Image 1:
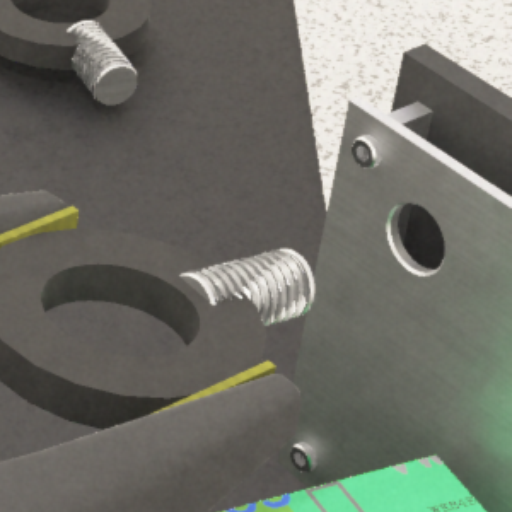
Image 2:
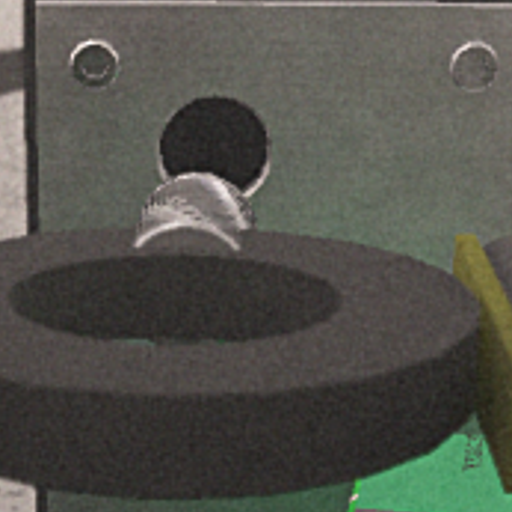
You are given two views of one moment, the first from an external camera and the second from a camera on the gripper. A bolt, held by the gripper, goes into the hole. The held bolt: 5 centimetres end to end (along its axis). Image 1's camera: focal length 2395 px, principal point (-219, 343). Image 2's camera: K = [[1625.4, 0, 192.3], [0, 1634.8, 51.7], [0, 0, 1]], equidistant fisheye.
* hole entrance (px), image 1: (415, 238)
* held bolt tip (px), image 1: (291, 282)
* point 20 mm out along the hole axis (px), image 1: (311, 285)
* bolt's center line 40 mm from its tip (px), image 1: (58, 342)
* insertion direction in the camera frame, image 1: [0.83, -0.34, 0.44]
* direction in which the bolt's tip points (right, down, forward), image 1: [0.86, -0.21, 0.47]
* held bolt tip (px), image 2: (198, 231)
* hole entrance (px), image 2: (214, 151)
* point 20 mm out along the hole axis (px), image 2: (219, 223)
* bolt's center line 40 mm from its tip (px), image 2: (164, 389)
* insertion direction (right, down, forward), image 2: [-0.01, -0.24, 0.97]
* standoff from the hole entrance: 21.9 mm
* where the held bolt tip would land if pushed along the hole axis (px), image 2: (195, 150)
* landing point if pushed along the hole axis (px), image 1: (406, 232)
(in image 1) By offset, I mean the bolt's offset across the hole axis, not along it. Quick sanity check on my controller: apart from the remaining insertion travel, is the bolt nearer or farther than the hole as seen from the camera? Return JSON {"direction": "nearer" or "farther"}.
{"direction": "farther"}
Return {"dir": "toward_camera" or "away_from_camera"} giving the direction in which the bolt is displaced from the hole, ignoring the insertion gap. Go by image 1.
{"dir": "away_from_camera"}
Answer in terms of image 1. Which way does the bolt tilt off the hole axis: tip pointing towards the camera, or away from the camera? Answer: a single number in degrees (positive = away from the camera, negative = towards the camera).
+2.9
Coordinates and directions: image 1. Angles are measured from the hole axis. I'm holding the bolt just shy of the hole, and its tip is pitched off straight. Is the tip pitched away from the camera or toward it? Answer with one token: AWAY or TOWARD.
AWAY
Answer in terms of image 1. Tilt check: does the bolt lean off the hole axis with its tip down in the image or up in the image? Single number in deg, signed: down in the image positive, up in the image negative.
+7.2
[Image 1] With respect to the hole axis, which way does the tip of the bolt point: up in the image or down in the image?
down
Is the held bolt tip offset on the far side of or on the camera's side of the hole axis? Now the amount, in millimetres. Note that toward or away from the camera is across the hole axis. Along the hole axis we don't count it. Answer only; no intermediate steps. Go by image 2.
camera's side, 0.2 mm
